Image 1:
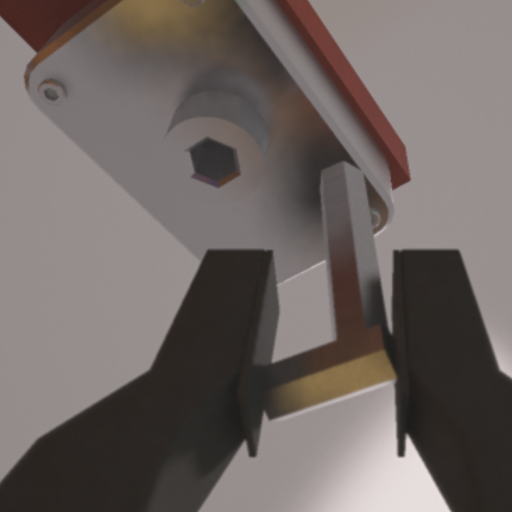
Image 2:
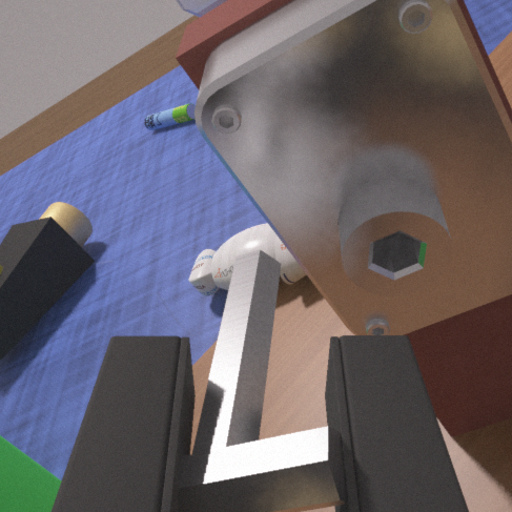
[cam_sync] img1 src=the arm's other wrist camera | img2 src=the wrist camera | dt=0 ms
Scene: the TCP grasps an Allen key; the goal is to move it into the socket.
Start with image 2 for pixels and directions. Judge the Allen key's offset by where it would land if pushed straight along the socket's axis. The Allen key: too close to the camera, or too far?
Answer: Too close
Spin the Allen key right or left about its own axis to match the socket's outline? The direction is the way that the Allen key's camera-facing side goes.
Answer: left
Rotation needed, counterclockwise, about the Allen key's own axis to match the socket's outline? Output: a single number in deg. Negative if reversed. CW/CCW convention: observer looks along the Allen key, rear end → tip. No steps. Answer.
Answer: 8
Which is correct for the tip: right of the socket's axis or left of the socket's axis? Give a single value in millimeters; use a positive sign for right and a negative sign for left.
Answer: -20.8
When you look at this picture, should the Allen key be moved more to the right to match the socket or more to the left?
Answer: right
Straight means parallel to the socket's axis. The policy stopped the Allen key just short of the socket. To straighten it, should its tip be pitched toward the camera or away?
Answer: Its tip should be pitched toward the camera.
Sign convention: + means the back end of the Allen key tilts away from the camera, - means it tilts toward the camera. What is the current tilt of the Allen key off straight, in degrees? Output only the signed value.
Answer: -4
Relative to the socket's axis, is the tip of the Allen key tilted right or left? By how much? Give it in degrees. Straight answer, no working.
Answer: right, 3°
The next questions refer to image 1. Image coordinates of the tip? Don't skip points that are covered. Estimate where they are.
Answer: (341,178)
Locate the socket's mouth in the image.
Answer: (212,163)
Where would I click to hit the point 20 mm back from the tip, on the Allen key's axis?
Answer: (351,265)
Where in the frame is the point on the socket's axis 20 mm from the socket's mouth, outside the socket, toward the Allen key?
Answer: (192,238)
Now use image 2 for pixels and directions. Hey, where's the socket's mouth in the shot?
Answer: (396,255)
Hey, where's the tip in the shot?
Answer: (257,268)
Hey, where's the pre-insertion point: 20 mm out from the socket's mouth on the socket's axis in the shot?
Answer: (416,356)
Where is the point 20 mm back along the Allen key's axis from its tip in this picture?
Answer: (240,367)
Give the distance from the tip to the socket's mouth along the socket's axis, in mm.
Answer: 4.4 mm
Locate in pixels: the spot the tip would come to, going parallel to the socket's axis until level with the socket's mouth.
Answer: (258,249)
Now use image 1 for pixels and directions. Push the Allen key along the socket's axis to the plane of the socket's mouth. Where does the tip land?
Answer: (341,164)
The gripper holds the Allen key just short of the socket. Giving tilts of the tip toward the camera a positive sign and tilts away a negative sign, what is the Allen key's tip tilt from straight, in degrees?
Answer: +3°
